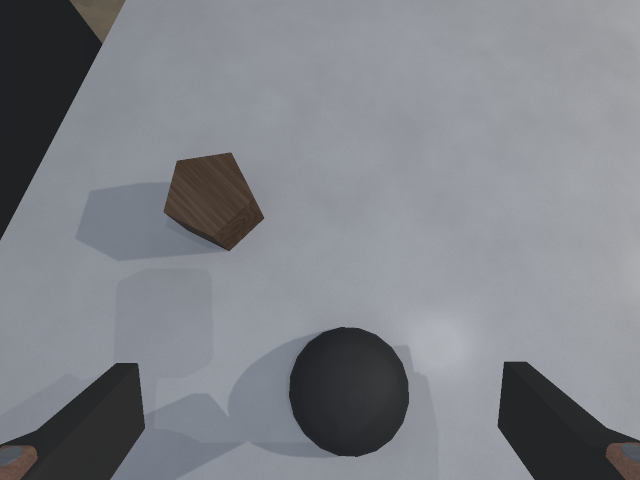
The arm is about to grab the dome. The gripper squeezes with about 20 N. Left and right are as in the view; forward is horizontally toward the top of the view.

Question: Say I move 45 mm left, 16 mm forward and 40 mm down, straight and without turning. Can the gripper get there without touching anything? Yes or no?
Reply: No

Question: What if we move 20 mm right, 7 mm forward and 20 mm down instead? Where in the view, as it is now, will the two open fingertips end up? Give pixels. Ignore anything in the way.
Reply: (227, 366) and (527, 364)

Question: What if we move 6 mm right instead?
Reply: (160, 396) and (519, 395)

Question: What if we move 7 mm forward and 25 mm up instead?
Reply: (93, 383) and (549, 381)

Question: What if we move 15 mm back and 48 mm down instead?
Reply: (192, 415) and (449, 414)
